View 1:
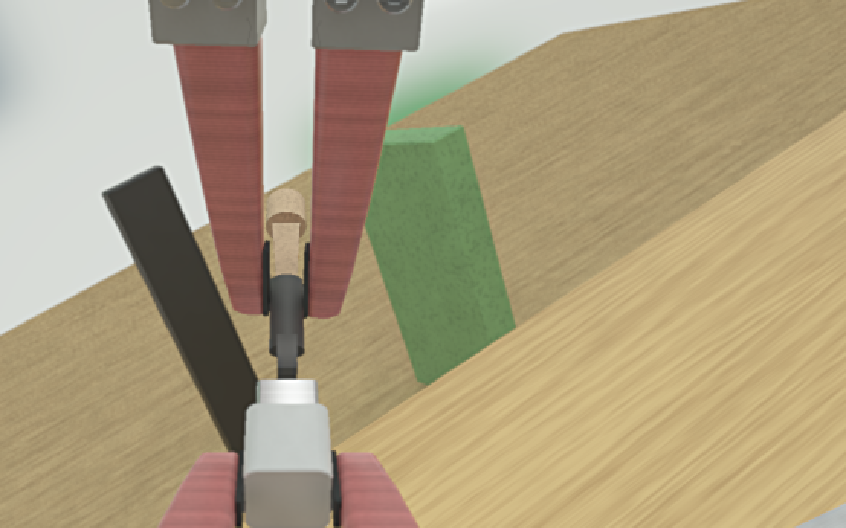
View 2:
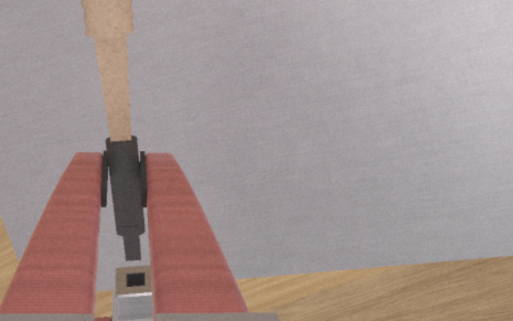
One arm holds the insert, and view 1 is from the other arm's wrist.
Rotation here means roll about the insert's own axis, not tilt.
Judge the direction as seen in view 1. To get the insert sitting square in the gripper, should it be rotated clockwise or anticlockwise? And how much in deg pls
0 deg
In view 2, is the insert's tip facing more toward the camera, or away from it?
Away
